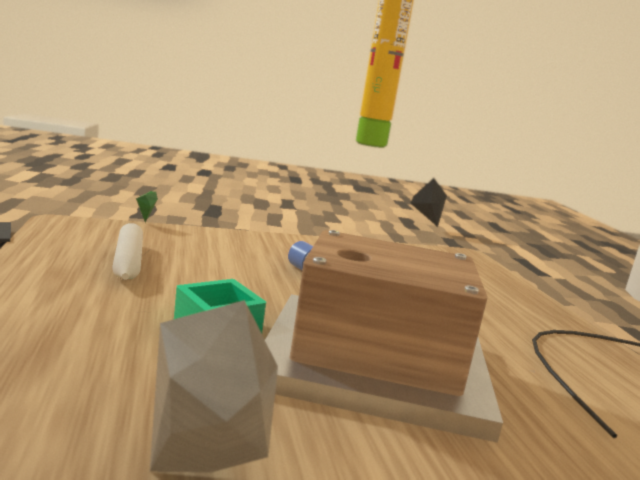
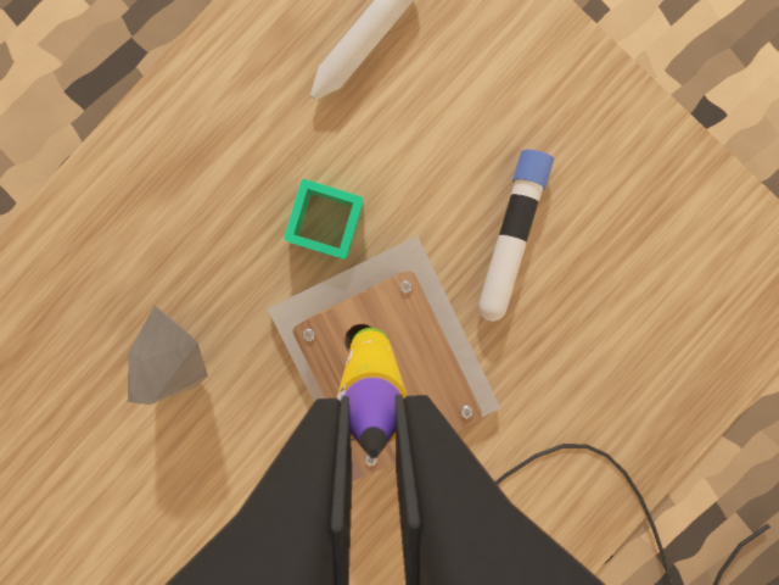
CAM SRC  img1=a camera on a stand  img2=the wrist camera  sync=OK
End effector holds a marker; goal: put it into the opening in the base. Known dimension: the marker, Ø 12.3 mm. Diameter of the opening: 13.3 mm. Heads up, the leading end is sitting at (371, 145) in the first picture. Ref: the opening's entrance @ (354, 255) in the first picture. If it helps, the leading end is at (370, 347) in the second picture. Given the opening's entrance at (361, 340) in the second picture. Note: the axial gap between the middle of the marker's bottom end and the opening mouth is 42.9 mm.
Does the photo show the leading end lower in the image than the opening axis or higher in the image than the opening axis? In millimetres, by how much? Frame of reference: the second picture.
higher, 3.0 mm
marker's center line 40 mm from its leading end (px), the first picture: (390, 35)
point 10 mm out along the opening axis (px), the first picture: (358, 231)
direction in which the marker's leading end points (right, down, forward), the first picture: [-0.15, 0.95, 0.27]
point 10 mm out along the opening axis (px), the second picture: (360, 344)
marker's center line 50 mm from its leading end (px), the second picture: (371, 375)
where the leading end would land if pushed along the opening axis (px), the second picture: (370, 333)
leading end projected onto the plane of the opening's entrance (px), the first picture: (352, 251)
